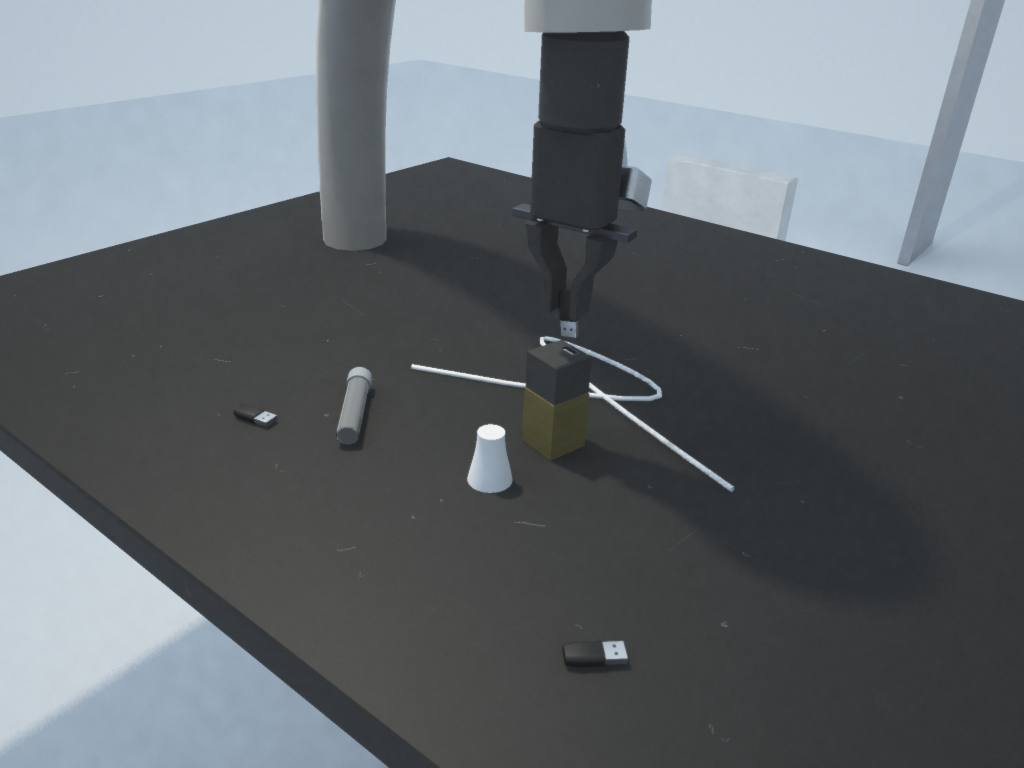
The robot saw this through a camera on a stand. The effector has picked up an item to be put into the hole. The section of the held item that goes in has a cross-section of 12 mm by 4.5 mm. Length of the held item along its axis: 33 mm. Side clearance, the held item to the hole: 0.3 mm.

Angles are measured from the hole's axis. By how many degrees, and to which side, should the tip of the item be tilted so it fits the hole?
7° to the left
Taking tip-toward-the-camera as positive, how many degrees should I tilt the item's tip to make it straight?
-8 degrees
